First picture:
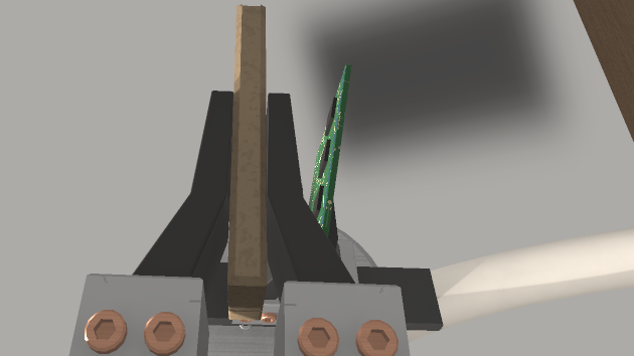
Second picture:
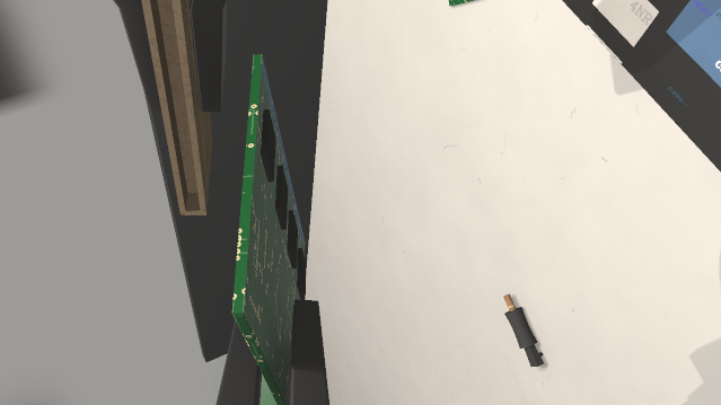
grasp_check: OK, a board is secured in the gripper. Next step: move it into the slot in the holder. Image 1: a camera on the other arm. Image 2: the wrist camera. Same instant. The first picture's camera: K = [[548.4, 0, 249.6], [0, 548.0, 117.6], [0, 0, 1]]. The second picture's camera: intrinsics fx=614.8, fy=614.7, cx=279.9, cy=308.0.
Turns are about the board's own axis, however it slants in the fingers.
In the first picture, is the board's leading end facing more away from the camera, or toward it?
toward
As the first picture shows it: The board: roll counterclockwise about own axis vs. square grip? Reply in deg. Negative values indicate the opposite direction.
-11.2
